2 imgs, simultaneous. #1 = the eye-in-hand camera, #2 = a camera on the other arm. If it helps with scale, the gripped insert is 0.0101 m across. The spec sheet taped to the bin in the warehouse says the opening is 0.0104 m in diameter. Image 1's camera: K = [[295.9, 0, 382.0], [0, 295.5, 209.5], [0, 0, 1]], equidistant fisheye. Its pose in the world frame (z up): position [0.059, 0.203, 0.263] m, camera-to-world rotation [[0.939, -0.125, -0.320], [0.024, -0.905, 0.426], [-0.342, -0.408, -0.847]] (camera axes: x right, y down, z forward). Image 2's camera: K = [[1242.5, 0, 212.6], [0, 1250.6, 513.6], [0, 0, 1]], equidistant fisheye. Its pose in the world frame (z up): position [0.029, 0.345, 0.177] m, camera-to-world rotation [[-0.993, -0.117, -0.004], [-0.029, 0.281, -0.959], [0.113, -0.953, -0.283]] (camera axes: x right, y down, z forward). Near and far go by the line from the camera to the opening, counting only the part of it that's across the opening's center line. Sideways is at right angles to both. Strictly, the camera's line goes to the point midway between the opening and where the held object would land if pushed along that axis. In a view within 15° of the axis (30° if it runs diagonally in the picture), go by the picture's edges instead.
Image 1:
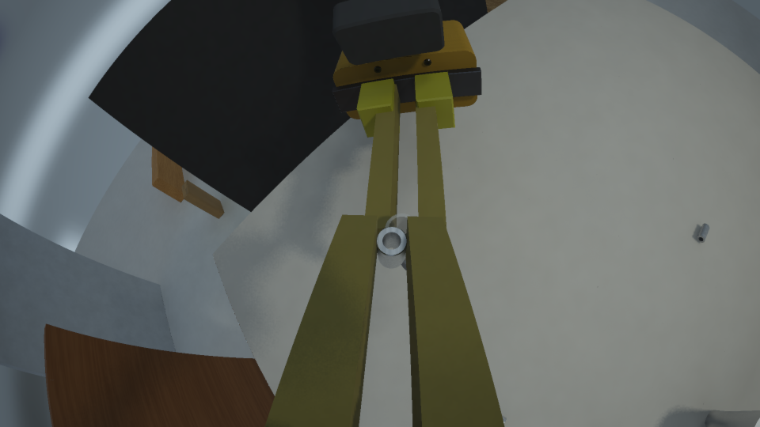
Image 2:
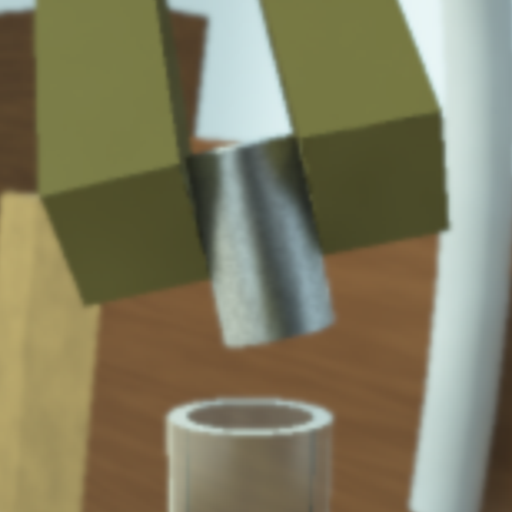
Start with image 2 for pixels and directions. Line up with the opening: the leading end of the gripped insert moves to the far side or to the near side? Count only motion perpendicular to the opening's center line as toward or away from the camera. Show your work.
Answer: Image 2: tip at (280, 331), opening at (250, 415)
Image 1: tip at (391, 255), opening at (400, 228)
Let g be the gap along the axis, d the offset away from image 2's camera, and s the offset to the right in image 2
s ≈ 2.5 mm
In image 2 it looks 7.5 mm out along the axis: 0.98 g + 0.22 d = 7.5
In image 1 it looks -7.7 mm out along the axis: 0.41 g - 0.83 d + 0.37 s = -7.7
Solving: g = 4.8 mm, d = 12.8 mm
Answer: Near side

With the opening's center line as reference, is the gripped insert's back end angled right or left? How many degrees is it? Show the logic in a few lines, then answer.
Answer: Tip at (280, 331)
10 mm back along its center line: (256, 222)
If it were straight, that would be at (280, 220)
The difference has a component of 23.8 px left
At about 11.26 px/mm, that's 23.8 / 11.26 = 2.1 mm
Its back end leans asin(2.1 / 10) = 12° that way, so its tip points right
Answer: Left, 12°

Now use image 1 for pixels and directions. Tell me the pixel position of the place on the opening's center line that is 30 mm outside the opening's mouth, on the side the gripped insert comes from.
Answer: (383, 192)

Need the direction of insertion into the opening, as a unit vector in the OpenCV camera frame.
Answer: [0.23, 0.43, 0.87]

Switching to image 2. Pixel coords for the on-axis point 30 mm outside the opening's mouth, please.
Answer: (250, 38)

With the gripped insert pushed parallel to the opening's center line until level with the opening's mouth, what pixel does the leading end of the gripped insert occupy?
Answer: (279, 385)

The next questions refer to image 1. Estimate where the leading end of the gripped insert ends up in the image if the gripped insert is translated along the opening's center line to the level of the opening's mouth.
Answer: (393, 259)
